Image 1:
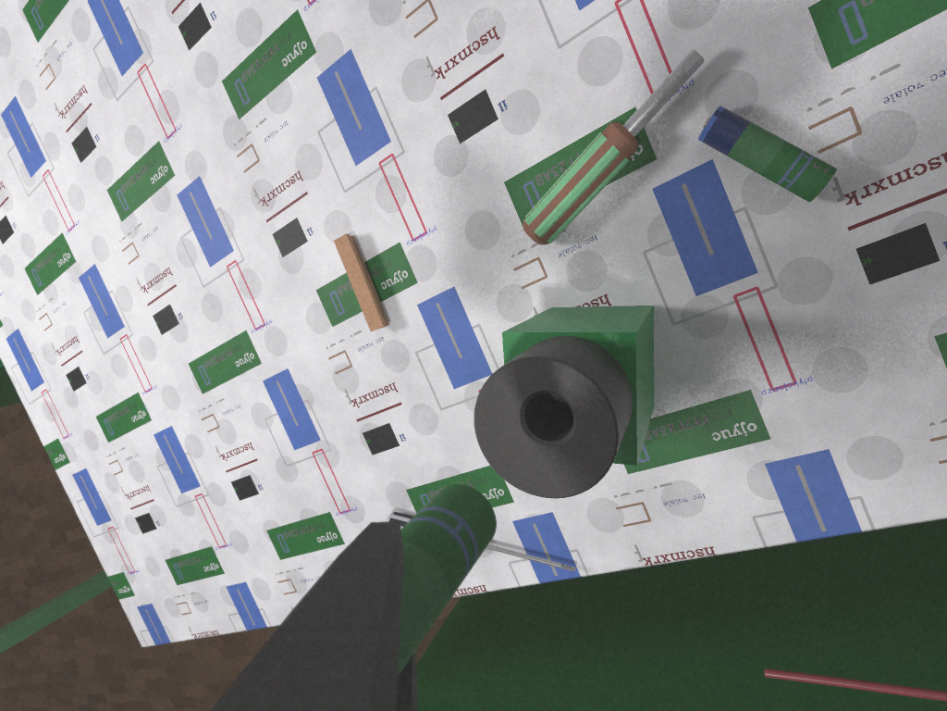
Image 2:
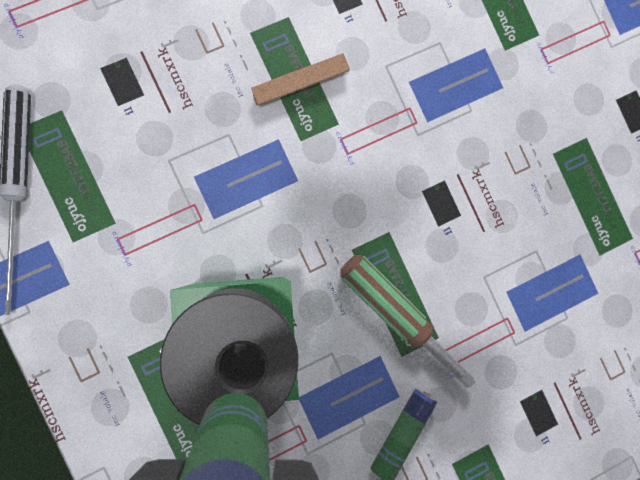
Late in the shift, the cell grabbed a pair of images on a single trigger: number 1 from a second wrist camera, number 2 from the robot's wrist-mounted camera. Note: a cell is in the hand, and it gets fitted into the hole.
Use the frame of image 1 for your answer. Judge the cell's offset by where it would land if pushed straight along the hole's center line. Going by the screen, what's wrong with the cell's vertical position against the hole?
It's high

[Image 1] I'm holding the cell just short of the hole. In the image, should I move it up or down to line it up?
down
